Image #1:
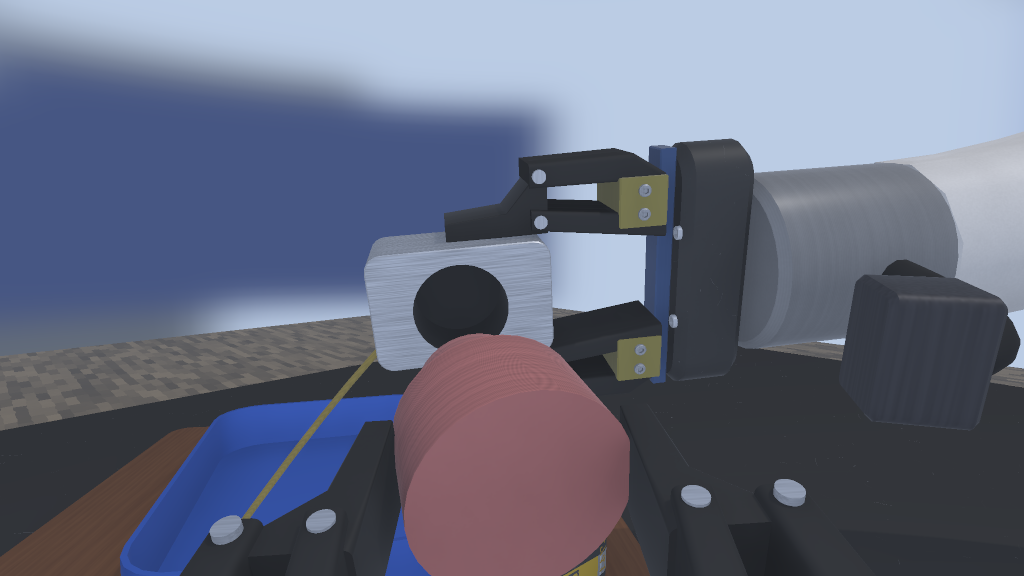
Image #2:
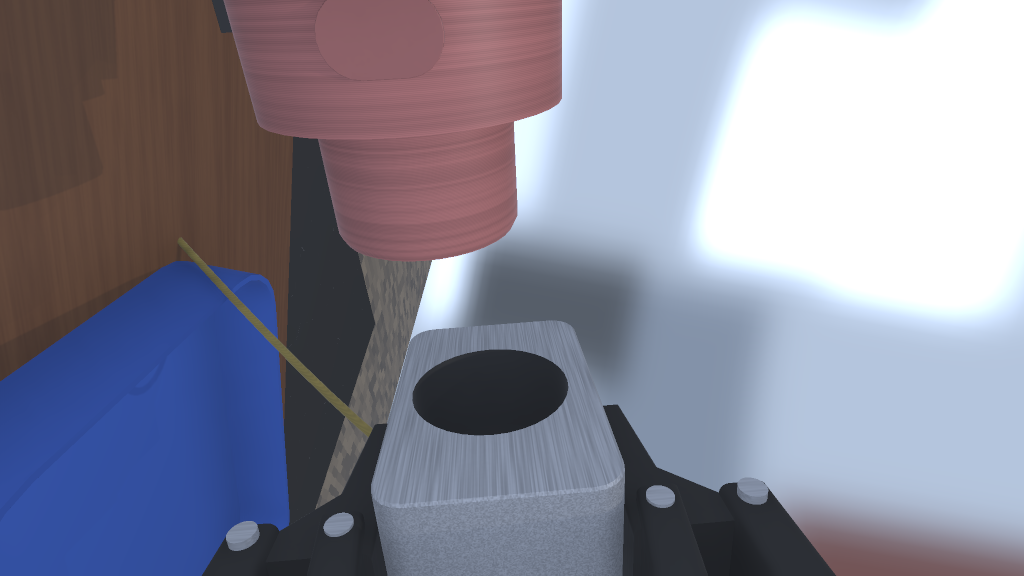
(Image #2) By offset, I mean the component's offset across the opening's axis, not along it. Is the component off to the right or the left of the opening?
It's off to the left.
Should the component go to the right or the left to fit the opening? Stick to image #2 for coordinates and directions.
It should go to the right.
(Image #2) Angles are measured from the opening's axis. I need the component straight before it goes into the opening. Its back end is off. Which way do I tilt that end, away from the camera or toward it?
Away from the camera.
